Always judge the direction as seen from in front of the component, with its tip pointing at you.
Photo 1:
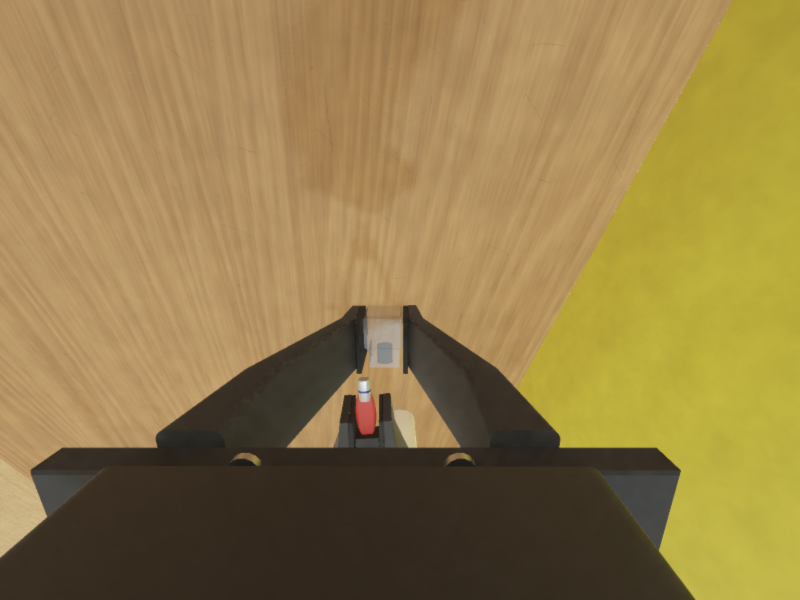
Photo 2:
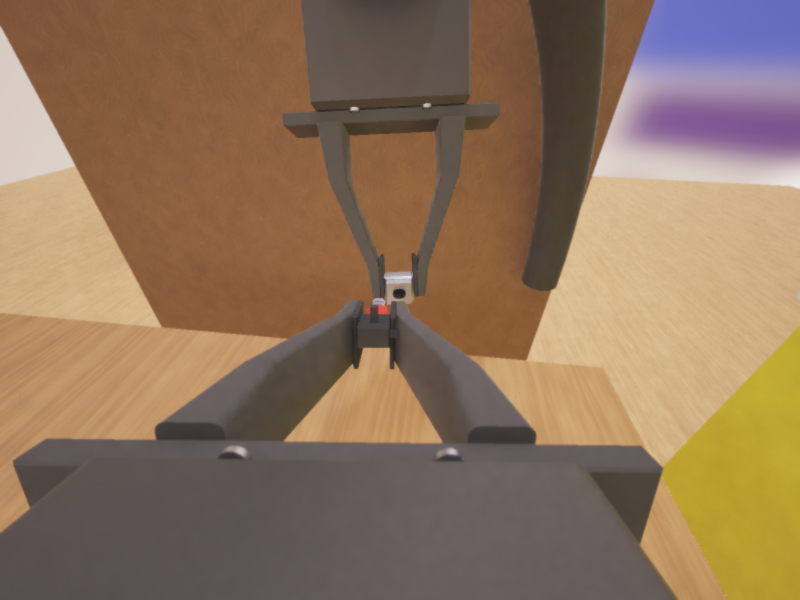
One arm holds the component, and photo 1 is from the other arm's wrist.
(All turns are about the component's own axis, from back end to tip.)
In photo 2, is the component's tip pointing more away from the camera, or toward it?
away
